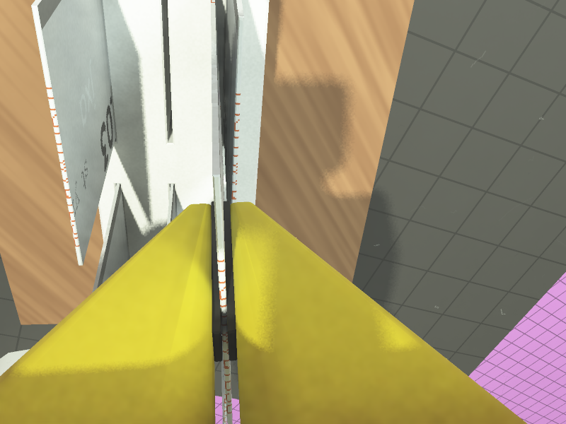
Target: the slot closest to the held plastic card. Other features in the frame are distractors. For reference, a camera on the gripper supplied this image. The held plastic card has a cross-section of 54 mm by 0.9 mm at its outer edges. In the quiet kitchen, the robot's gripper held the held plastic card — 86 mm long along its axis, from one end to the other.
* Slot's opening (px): [166, 51]
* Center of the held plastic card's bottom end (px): [217, 80]
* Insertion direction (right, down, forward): [-0.10, -0.61, 0.79]
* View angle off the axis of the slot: 22.1°
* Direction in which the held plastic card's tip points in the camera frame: [-0.10, -0.61, 0.79]
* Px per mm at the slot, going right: 4.0
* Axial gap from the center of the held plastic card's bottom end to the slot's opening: 1.2 mm
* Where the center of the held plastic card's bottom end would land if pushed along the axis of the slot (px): [217, 78]
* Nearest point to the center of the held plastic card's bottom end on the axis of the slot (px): [166, 53]
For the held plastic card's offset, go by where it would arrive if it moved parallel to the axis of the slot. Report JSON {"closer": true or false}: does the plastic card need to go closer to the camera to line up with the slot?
{"closer": true}
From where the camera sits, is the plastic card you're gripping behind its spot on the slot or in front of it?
Behind
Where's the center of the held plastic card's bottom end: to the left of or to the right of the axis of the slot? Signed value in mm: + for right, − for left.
13.6
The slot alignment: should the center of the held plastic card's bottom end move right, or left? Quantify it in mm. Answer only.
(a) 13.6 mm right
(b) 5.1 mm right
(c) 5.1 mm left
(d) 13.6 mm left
d
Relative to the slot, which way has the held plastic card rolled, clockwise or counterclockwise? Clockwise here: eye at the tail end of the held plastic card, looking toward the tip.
Counterclockwise
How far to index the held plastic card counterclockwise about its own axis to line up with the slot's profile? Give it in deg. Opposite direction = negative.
-3.4
